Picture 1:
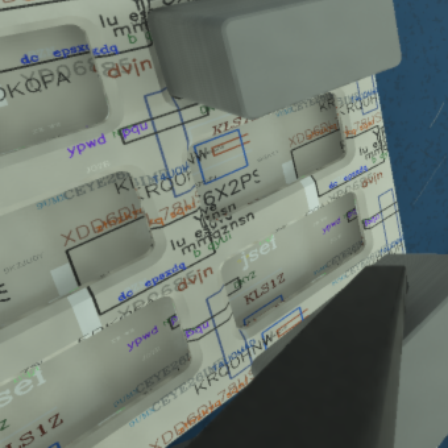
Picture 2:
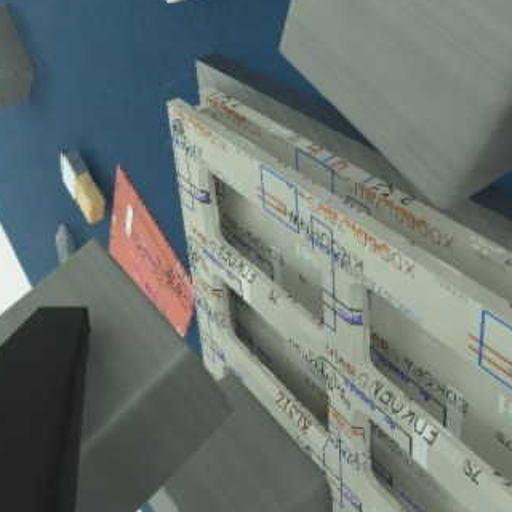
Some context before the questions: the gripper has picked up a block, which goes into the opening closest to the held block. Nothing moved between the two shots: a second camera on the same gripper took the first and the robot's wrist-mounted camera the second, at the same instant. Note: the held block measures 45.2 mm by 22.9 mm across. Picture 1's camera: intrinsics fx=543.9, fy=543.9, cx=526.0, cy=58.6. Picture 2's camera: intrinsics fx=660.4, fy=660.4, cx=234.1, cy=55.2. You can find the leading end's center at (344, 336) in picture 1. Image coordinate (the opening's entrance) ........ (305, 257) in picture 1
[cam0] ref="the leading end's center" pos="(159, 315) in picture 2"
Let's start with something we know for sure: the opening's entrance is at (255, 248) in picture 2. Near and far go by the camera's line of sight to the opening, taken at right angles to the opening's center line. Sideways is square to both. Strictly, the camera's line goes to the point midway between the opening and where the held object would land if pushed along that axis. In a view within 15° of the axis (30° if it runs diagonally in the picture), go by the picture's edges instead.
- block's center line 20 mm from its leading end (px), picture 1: (386, 345)
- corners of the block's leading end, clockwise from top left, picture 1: (249, 364), (389, 253), (418, 315), (289, 440)
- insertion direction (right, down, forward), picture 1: [-0.81, -0.10, 0.58]
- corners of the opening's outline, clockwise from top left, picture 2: (200, 170), (315, 255), (319, 339), (209, 242)
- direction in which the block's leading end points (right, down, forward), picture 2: [0.74, -0.57, 0.35]
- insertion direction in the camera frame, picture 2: [0.81, -0.29, 0.51]
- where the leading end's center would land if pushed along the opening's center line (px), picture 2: (279, 247)
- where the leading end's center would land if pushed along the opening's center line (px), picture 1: (278, 294)
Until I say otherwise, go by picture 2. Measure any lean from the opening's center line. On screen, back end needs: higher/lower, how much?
Higher, 13°
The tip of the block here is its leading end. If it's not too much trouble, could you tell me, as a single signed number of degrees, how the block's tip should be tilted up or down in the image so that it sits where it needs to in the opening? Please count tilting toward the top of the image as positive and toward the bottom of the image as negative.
-13°
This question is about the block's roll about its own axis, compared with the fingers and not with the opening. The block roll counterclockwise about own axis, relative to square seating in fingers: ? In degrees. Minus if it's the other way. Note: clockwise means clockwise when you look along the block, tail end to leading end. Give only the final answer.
+3
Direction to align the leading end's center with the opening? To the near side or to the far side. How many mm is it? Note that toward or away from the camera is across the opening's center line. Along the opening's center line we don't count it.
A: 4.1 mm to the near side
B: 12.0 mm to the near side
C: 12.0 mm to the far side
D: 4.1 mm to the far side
C
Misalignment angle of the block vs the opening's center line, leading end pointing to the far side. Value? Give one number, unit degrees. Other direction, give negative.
-14
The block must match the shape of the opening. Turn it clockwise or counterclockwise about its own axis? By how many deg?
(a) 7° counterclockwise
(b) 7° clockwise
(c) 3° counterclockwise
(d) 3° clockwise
d
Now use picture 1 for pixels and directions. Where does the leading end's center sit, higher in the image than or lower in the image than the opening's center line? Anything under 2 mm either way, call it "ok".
lower
